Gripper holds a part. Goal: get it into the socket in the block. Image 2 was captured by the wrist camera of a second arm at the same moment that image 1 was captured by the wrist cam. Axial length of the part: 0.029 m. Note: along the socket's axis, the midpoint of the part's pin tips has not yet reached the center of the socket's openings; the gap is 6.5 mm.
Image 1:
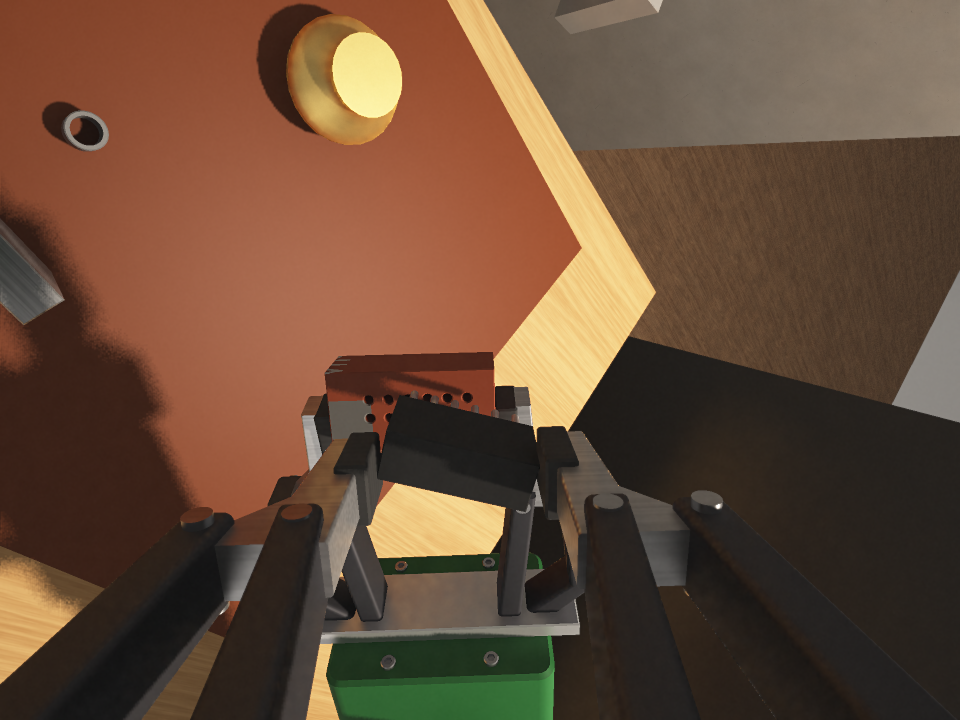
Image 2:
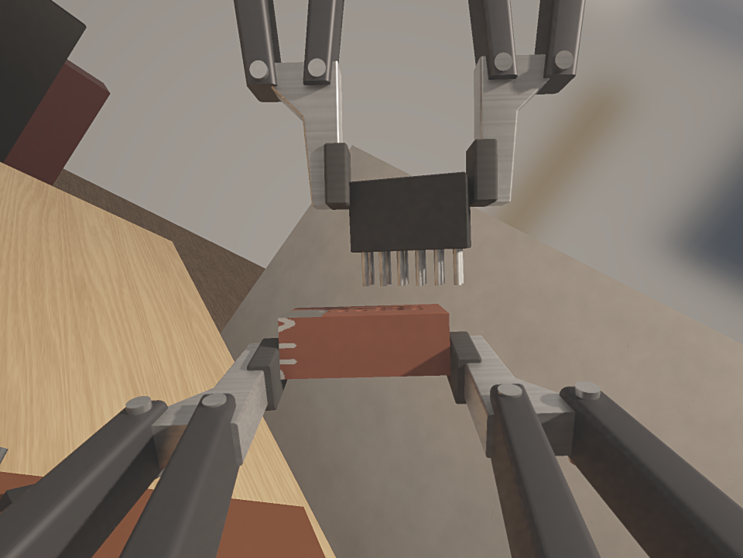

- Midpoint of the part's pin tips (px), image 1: x=462, y=415
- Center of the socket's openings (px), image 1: x=418, y=408
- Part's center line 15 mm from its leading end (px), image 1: x=460, y=442
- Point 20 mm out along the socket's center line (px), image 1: x=409, y=440
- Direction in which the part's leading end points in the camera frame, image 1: [0.00, -0.31, 0.95]
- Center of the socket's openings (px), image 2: x=371, y=309
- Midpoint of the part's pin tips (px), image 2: x=412, y=284
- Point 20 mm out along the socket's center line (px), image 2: x=368, y=237
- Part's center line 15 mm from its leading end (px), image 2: x=410, y=230
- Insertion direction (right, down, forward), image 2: [0.03, 1.00, 0.04]
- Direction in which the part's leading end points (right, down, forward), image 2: [0.04, 1.00, 0.07]
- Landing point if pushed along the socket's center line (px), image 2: x=413, y=308
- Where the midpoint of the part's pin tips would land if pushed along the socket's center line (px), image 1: x=463, y=405
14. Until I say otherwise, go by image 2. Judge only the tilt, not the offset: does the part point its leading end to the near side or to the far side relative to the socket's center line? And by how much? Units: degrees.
2° to the far side
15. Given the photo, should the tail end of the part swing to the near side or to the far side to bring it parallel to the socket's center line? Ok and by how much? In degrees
2° to the far side
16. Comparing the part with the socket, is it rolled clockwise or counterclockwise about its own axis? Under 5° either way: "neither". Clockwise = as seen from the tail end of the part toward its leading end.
Clockwise
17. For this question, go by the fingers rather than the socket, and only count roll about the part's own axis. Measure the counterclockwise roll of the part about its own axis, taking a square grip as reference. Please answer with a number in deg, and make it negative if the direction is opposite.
-16
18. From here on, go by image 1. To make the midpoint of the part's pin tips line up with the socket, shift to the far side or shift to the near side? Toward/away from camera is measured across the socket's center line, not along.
Far side
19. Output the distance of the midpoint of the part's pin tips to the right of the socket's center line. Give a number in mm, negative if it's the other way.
11.4
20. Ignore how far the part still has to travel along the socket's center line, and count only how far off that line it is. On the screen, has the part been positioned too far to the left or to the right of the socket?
It has been positioned too far to the right.
